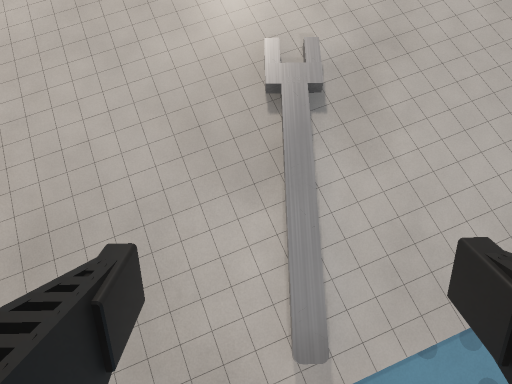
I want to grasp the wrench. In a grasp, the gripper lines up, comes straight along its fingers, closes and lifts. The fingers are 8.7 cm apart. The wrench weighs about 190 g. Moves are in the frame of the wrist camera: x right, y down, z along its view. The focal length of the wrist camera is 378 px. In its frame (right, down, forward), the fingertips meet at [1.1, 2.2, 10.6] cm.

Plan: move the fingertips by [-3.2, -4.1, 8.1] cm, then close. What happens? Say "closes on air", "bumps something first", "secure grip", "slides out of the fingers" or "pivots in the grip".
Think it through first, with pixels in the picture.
Open fingertips: [125, 156] and [301, 153]
Their height above the table: 1.2 cm
Way in: a finger hits the wrench at [304, 173].
Answer: bumps something first

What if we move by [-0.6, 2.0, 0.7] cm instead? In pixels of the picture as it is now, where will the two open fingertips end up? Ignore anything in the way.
[129, 334] and [420, 330]

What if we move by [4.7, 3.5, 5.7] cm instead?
[290, 325] and [492, 322]
